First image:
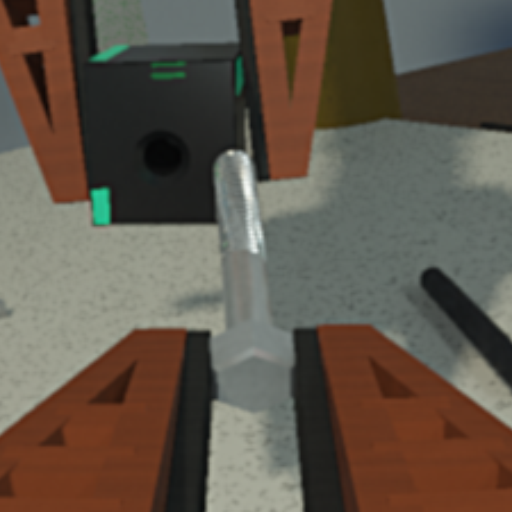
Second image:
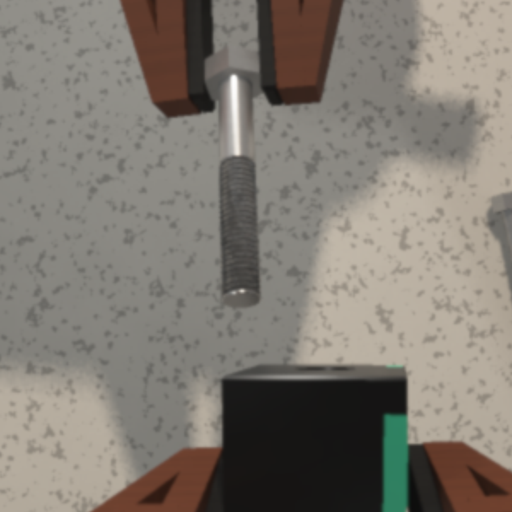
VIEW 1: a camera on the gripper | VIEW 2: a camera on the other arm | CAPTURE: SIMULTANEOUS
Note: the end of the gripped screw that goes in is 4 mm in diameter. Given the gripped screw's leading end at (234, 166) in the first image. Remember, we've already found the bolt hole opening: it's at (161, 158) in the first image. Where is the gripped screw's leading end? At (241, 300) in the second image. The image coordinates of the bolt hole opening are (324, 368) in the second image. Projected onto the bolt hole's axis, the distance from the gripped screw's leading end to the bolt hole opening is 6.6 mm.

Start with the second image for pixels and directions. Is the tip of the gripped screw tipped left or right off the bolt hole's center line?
right
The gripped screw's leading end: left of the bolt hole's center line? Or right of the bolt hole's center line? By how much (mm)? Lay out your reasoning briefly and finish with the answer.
Tip at (241, 300), bolt hole at (324, 368)
Gap along the axis ≈ 6.6 mm
Pushed straight in, it lands at (242, 368)
Its miss has a component of 82.8 px left
Scale that way ≈ 10.31 px/mm
Offset = 82.8 / 10.31 = 8.0 mm
So: left, 8.0 mm
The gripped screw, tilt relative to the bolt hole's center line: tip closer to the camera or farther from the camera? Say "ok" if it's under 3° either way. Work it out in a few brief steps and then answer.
If it were straight, the gripped screw would be seen about 92° from end-on
It's seen about 114° from end-on
Its tail end leans 114 - 92 = 22° farther from the camera, so its tip points closer to the camera
So: closer
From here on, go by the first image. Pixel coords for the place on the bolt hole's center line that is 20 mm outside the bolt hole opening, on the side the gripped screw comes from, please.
(132, 204)
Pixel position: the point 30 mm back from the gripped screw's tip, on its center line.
(254, 383)
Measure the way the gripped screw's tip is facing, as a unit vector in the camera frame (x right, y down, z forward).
[-0.01, -0.60, 0.80]
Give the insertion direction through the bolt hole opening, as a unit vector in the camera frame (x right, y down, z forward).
[0.10, -0.27, 0.96]
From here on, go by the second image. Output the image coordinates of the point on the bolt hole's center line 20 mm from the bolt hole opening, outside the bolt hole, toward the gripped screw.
(322, 163)
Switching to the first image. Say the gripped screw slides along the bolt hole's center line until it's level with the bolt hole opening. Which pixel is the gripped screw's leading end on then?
(238, 154)
